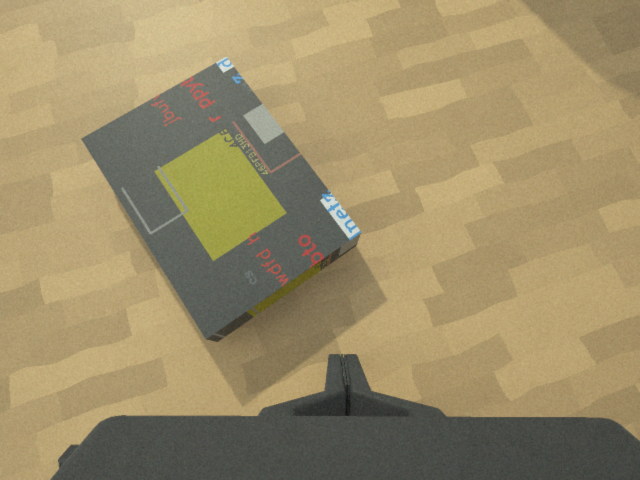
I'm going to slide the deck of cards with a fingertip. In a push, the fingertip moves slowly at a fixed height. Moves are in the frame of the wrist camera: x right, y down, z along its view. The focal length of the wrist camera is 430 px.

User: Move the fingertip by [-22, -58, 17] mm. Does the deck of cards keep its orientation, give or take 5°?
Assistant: No.

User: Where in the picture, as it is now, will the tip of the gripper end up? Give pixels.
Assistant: [284, 206]

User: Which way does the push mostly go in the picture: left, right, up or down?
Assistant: up

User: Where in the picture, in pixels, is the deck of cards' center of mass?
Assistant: [222, 193]

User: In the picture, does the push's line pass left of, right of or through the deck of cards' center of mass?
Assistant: Right of it

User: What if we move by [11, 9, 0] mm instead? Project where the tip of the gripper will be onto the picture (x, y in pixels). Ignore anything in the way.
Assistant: [373, 395]

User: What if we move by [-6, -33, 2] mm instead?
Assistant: [326, 274]

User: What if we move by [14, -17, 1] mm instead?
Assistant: [381, 321]
